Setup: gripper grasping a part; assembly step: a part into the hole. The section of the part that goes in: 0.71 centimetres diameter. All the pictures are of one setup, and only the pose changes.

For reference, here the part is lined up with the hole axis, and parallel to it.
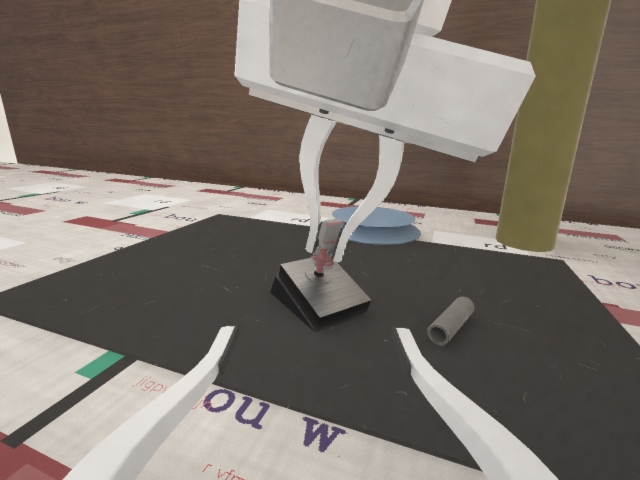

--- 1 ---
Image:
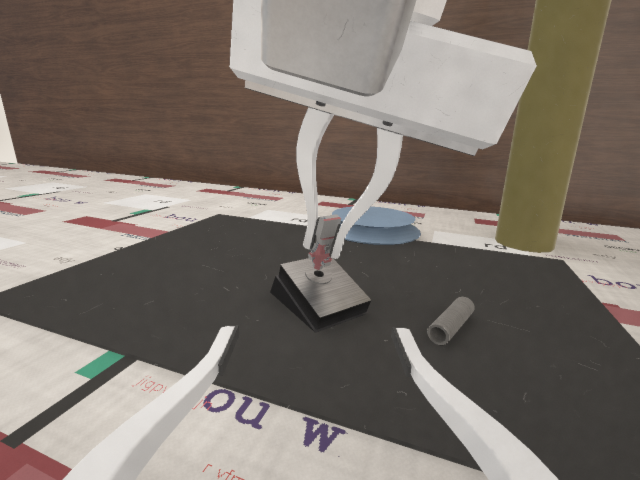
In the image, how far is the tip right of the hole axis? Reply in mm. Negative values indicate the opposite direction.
-2.2
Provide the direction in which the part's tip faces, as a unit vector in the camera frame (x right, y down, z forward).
[-0.21, 0.81, 0.55]

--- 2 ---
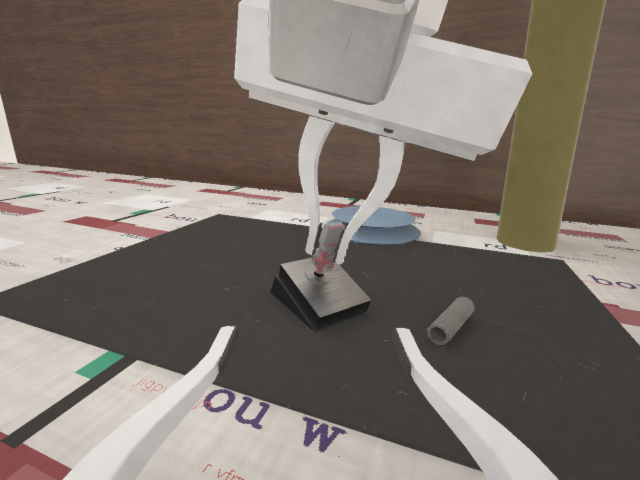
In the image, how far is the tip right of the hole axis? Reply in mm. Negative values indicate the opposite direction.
0.0
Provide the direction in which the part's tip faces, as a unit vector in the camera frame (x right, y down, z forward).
[-0.23, 0.77, 0.59]

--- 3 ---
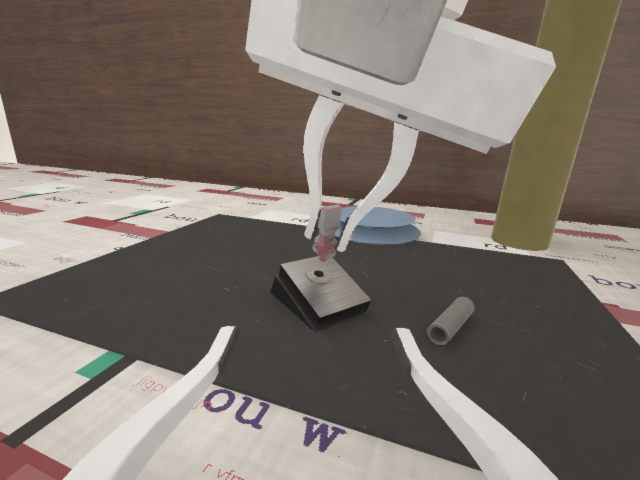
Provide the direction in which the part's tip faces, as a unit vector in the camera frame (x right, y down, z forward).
[-0.14, 0.84, 0.53]

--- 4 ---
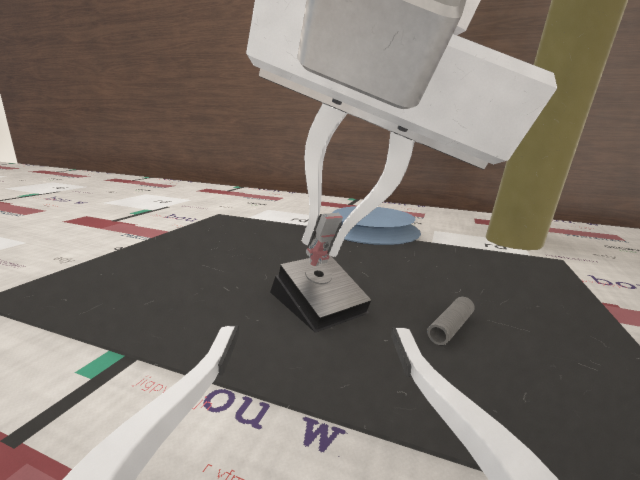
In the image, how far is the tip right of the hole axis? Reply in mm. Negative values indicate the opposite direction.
-5.3
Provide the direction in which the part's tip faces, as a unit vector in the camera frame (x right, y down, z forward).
[-0.30, 0.77, 0.56]

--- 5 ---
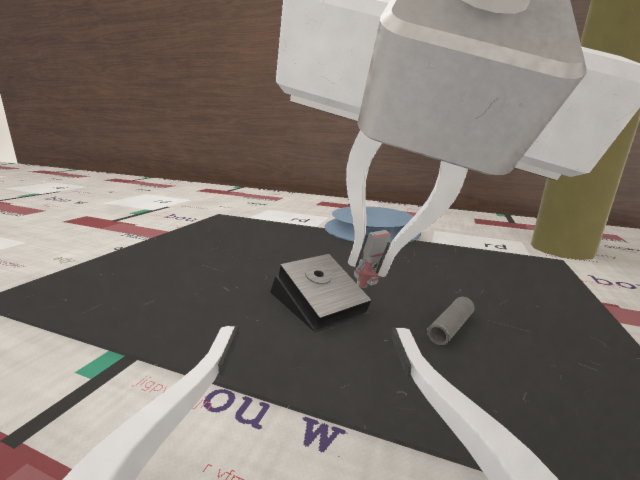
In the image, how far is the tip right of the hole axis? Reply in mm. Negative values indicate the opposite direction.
+30.1
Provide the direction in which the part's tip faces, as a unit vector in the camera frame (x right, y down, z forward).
[-0.20, 0.82, 0.54]

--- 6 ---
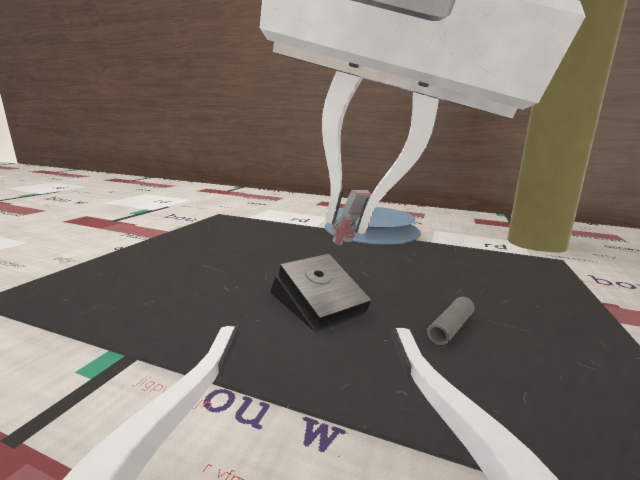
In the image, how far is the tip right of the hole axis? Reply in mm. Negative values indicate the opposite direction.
+6.4
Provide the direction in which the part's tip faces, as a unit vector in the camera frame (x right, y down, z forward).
[-0.35, 0.76, 0.56]
